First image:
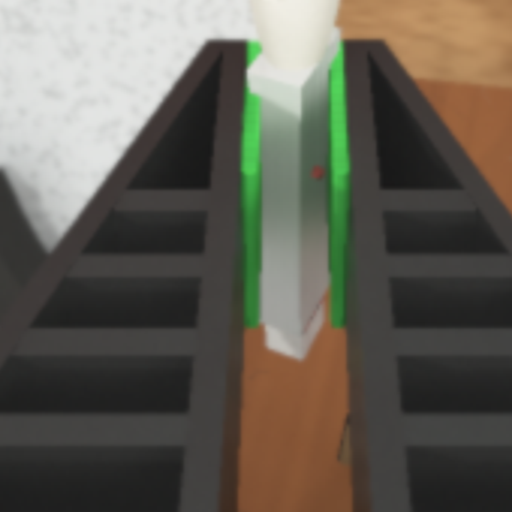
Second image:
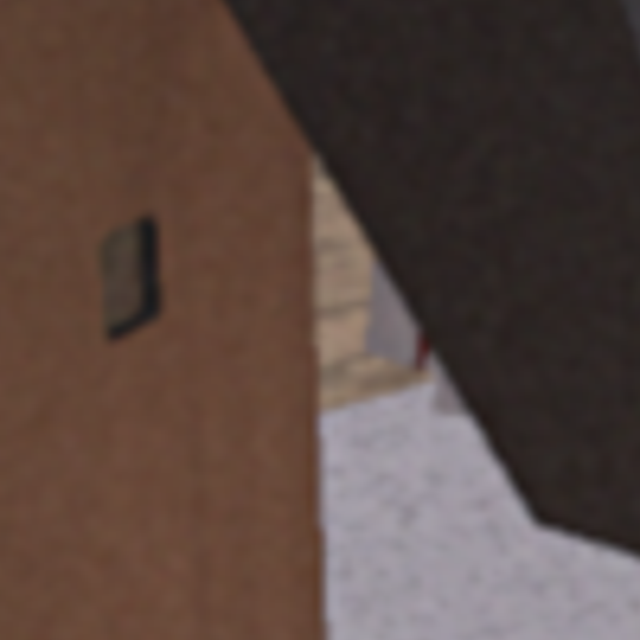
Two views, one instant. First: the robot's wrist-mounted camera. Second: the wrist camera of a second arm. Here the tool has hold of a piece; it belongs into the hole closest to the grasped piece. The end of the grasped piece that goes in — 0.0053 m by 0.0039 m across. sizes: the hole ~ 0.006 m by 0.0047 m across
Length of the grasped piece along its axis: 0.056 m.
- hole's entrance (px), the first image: (365, 440)
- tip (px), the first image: (295, 334)
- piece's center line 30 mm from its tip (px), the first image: (295, 77)
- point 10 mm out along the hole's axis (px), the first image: (364, 365)
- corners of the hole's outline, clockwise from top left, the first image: (347, 410), (394, 417), (384, 471), (336, 463)
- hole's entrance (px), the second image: (131, 278)
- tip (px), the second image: (391, 300)
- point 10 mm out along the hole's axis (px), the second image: (285, 318)
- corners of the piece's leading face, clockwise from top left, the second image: (372, 254), (419, 246), (409, 345), (362, 355)
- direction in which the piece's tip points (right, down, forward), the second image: [-0.79, -0.23, 0.57]
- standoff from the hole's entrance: 11 mm
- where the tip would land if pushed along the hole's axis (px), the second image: (215, 256)
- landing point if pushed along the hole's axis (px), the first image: (299, 420)
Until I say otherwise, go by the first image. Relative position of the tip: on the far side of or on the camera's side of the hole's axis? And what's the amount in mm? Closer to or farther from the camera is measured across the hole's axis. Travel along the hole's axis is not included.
far side, 2 mm
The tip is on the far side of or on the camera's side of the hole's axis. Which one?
far side
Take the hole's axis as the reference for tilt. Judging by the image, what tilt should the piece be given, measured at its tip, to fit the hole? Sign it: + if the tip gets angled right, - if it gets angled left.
2°
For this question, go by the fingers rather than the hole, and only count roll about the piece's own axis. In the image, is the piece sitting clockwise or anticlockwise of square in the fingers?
clockwise
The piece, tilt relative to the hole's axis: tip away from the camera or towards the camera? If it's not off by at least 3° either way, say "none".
none
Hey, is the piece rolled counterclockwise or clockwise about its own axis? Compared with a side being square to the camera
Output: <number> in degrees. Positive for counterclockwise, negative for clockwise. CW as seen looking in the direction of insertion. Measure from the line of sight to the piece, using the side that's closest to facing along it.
-24
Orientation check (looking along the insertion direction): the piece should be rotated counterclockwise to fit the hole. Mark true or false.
True
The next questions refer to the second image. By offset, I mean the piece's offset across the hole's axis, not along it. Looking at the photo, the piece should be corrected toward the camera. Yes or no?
Yes
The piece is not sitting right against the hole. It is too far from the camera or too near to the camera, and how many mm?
Too far from the camera, by 7 mm.
